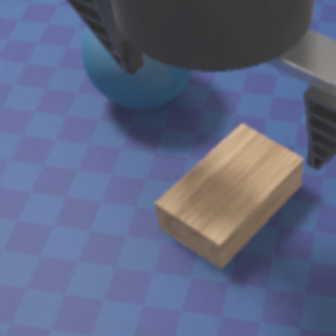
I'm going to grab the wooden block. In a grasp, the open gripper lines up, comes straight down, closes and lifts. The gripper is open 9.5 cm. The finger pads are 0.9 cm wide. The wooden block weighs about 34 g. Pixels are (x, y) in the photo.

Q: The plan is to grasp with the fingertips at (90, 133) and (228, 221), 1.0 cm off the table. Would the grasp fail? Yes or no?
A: Yes
